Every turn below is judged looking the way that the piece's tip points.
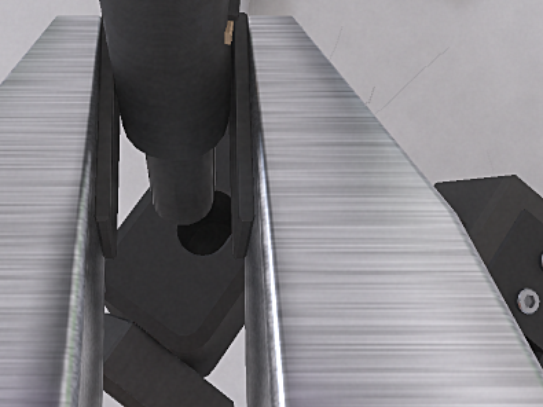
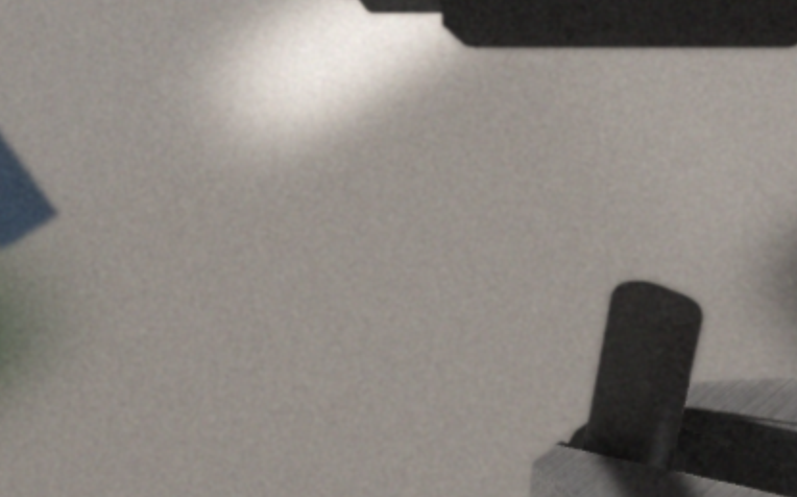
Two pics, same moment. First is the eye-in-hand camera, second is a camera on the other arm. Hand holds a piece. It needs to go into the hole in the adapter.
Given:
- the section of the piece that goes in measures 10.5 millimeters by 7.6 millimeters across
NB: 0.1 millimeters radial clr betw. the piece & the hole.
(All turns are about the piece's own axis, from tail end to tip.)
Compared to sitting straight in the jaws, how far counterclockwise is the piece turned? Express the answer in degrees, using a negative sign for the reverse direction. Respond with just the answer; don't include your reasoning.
-8

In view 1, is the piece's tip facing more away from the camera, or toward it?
Away
